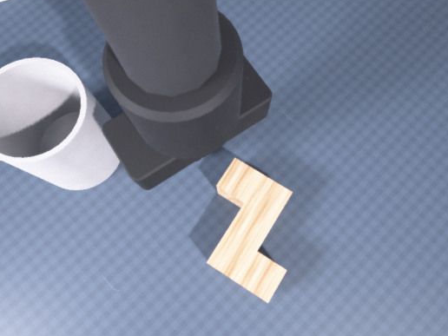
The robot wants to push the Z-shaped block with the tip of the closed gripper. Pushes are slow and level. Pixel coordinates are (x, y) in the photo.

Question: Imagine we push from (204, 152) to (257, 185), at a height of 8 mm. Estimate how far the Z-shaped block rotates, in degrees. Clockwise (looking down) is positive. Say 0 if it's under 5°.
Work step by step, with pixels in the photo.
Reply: In the photo, it goes mostly right.
The center of mass is at (249, 228).
The push's line passes above the center of mass.
Pushing right, above the center of mass, turns it clockwise.
Answer: 22
